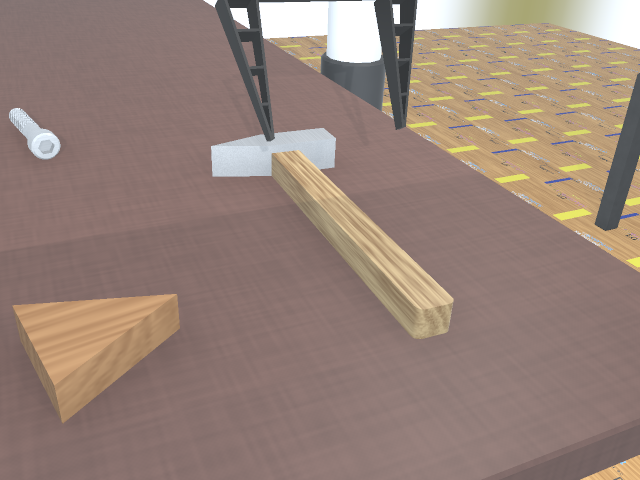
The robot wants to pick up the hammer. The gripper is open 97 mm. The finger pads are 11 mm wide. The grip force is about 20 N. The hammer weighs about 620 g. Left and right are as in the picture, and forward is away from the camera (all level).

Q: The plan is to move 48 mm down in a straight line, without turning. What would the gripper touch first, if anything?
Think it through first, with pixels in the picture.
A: Path of the gripper's tip: (338, 134) to (334, 194)
Height above the table: 72 mm to 23 mm
Nothing is in the way.
Answer: Nothing
